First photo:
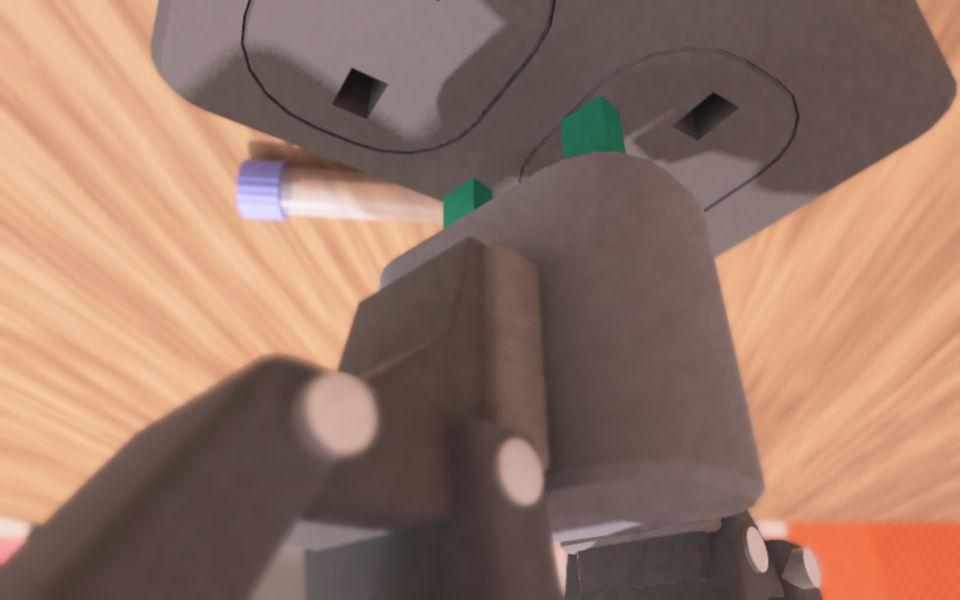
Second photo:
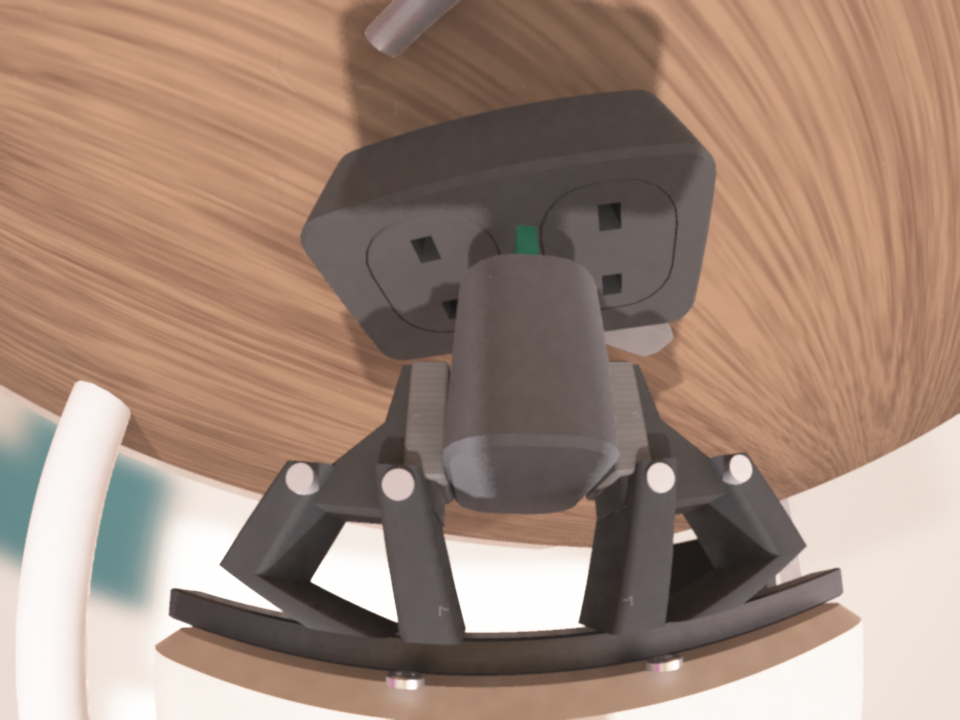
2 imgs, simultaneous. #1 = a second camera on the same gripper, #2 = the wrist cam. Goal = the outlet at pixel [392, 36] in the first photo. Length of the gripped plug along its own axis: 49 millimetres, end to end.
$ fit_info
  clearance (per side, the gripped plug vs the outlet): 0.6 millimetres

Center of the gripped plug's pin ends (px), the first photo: [523, 155]
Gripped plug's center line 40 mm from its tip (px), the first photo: [541, 438]
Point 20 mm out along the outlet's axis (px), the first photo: [376, 158]
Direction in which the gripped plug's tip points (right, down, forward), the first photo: [-0.01, -0.88, 0.48]
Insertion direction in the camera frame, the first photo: [0.02, -0.87, 0.50]
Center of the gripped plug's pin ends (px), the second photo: [521, 273]
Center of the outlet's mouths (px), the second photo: [611, 253]
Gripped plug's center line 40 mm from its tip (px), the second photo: [523, 440]
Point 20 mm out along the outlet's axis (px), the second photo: [630, 316]
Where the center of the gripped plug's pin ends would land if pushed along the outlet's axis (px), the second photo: [519, 256]
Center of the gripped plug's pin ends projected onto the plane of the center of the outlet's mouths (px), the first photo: [523, 123]
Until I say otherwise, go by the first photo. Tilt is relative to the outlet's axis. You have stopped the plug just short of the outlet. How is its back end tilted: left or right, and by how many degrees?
Right, 2°
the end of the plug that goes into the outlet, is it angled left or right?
left
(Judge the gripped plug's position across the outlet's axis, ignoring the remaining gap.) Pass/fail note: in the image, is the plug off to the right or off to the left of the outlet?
Off to the right
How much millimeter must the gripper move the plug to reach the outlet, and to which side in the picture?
18 mm to the left
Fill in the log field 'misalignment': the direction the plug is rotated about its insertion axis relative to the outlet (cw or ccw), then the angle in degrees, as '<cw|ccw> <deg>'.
cw 15
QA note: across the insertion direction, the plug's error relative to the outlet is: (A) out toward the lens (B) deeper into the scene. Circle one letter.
B
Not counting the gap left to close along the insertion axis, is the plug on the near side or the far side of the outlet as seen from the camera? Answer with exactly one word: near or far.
far
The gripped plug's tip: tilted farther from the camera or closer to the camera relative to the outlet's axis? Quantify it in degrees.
Closer, 1 degree
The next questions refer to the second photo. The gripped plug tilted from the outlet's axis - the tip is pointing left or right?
Right
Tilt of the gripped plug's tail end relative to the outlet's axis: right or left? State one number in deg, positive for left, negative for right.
+2
